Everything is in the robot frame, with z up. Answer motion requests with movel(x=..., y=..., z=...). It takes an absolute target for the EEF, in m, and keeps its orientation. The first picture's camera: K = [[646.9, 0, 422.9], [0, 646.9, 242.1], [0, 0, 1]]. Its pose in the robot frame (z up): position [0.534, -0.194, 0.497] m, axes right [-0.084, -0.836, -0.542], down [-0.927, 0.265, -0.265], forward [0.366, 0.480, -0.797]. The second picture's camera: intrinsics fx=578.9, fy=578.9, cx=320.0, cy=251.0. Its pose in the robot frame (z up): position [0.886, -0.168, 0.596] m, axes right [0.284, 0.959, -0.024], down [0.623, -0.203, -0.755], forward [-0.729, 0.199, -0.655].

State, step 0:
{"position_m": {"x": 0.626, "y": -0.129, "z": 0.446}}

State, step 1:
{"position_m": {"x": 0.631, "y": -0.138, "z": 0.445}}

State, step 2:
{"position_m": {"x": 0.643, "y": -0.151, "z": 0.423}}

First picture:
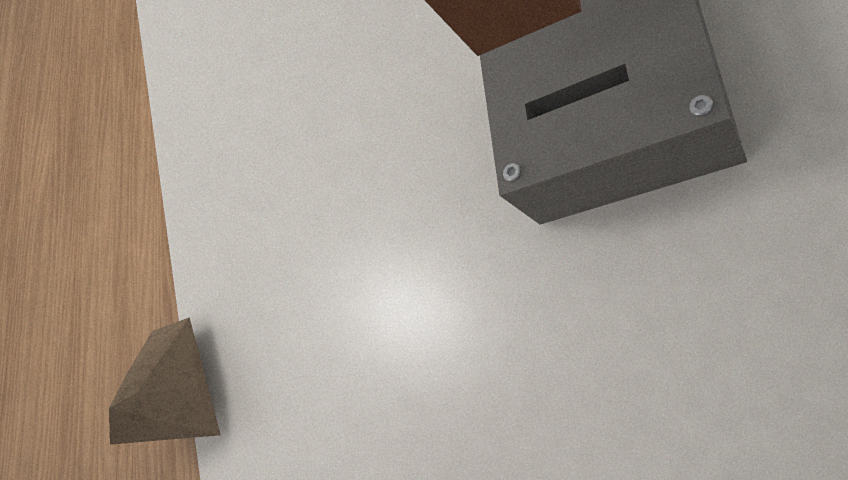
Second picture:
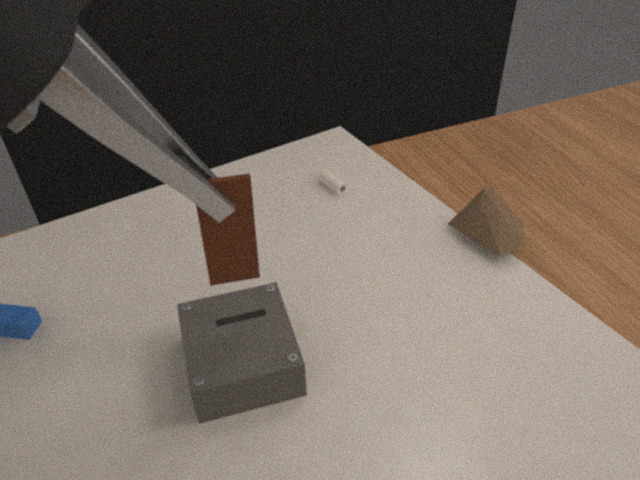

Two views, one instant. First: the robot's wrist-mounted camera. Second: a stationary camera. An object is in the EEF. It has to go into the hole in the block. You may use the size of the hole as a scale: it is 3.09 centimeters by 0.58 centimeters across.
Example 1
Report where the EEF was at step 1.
{"x": 0.631, "y": -0.138, "z": 0.445}

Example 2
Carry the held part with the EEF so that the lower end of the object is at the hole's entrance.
movel(x=0.642, y=-0.151, z=0.390)

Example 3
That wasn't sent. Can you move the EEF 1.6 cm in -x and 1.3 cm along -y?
movel(x=0.627, y=-0.164, z=0.423)
